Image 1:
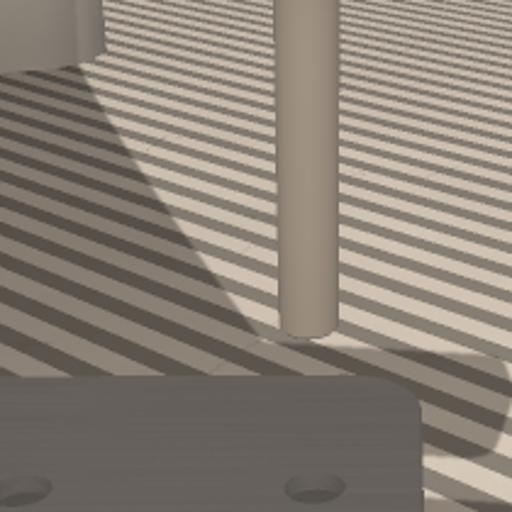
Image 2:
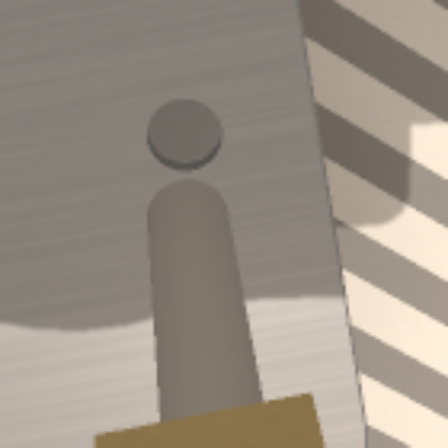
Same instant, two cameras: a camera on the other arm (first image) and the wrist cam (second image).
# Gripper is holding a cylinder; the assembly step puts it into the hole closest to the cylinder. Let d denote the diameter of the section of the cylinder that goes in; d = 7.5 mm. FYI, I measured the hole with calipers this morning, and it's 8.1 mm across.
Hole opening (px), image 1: (314, 487)
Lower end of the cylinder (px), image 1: (308, 327)
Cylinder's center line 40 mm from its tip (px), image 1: (306, 11)
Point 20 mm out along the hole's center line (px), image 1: (309, 351)
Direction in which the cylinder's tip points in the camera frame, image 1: [-0.05, 0.89, 0.45]
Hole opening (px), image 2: (184, 135)
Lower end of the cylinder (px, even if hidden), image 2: (187, 215)
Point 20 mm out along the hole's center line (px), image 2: (187, 201)
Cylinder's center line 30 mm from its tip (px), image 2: (207, 375)
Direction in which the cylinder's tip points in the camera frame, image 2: [-0.13, -0.46, 0.88]
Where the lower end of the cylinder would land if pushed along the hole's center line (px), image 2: (184, 136)
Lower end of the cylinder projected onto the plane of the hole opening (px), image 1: (314, 488)

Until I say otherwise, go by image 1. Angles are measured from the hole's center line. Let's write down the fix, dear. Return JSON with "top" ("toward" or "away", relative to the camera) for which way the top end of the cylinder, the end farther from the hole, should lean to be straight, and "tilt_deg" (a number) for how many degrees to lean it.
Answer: {"top": "away", "tilt_deg": 3}

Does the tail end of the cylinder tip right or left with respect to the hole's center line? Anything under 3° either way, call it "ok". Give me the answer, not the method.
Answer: ok

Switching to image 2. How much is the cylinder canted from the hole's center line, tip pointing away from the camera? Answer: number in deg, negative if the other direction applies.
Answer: -2
